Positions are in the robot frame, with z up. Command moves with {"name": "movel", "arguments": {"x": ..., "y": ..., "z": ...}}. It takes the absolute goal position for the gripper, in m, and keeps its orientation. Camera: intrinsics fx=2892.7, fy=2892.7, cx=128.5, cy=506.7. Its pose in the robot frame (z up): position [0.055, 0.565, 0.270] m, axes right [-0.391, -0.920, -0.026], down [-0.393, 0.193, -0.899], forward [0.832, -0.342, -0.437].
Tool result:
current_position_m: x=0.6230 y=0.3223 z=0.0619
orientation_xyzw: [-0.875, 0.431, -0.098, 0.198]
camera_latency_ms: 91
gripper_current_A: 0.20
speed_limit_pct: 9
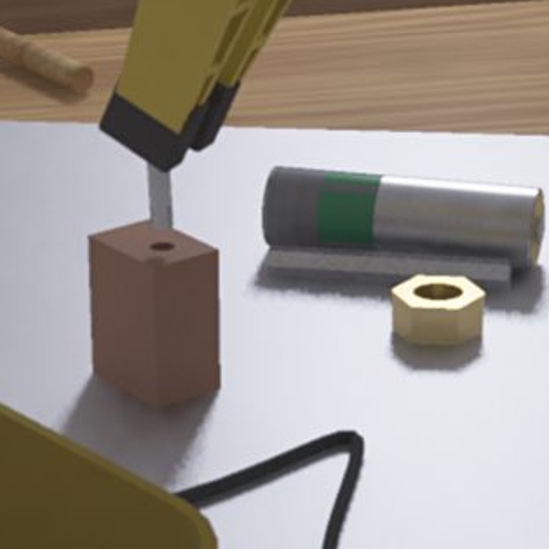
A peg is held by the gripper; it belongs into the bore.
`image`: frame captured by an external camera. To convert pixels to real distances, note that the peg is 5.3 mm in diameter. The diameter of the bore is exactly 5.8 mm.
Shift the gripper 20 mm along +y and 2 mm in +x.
{"name": "movel", "arguments": {"x": 0.6250, "y": 0.3423, "z": 0.0619}}
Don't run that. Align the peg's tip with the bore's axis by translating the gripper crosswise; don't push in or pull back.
{"name": "movel", "arguments": {"x": 0.6231, "y": 0.3223, "z": 0.0619}}
